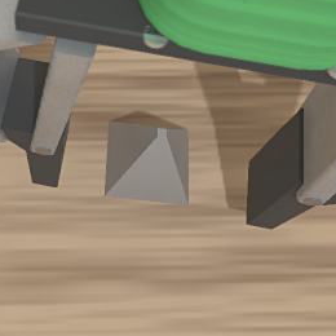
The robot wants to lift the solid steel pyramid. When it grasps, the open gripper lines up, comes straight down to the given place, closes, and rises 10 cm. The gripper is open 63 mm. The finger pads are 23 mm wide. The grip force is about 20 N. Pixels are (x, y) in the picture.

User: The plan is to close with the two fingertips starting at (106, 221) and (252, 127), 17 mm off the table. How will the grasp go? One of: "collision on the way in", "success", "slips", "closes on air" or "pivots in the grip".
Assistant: slips
